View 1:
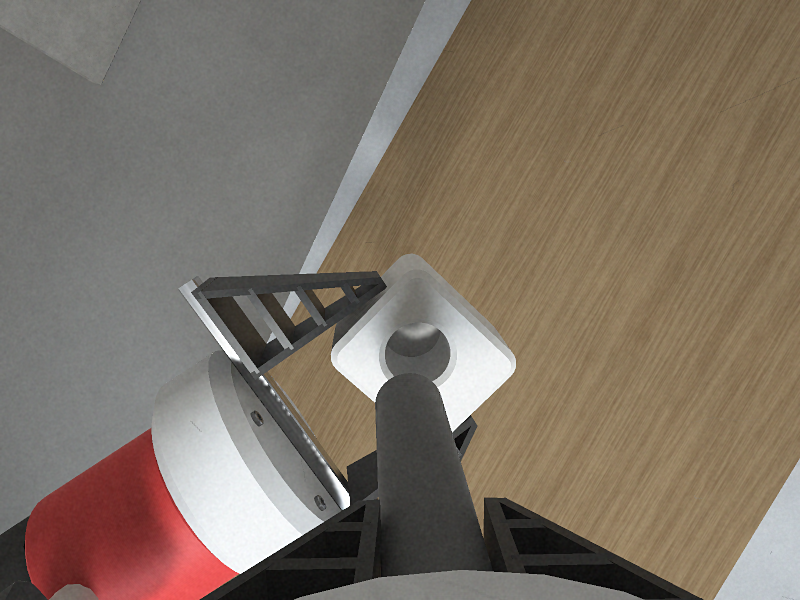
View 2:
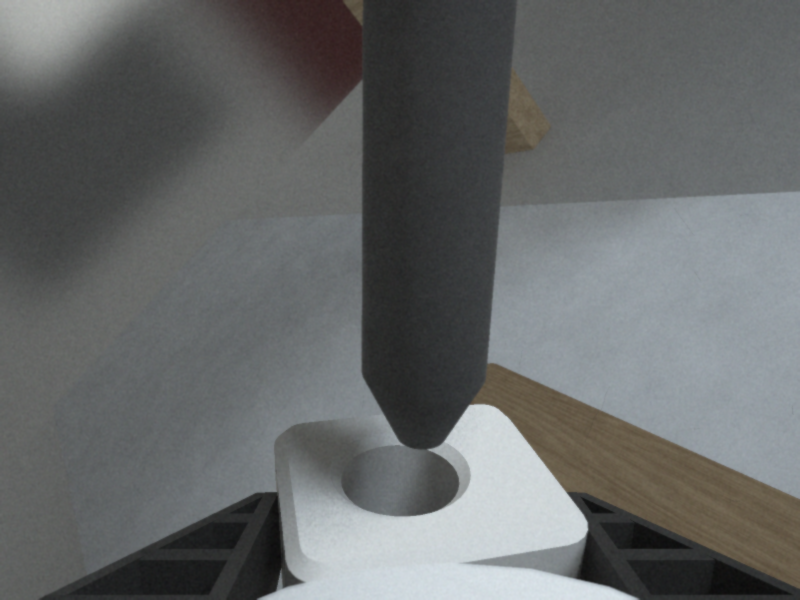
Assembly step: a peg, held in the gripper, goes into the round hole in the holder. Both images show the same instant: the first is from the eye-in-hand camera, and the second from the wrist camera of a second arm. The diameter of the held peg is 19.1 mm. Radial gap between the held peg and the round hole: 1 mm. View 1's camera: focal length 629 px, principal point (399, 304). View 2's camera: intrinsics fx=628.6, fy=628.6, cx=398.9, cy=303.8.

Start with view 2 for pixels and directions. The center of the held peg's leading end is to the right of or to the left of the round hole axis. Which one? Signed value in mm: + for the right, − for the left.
3.3
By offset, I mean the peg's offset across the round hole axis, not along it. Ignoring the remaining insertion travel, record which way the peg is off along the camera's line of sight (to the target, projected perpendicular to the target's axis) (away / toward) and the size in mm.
Toward, 7.1 mm
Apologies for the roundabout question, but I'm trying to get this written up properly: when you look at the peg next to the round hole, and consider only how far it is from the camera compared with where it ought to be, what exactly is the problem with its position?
It's too close to the camera
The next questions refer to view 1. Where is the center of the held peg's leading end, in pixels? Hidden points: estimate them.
(406, 389)
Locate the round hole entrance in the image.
(418, 356)
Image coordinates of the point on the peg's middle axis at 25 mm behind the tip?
(412, 425)
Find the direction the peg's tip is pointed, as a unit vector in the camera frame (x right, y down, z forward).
[-0.05, -0.25, 0.97]
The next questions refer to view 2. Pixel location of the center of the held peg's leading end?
(421, 435)
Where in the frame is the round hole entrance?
(400, 469)
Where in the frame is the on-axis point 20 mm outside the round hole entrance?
(403, 368)
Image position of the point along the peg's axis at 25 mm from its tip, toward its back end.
(427, 288)
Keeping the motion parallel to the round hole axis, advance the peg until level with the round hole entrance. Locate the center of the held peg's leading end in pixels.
(418, 495)
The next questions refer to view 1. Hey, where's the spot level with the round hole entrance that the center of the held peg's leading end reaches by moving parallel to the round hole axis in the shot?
(403, 375)
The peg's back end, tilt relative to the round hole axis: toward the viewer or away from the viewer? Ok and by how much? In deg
0.0°
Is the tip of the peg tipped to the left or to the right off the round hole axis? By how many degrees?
0.0°
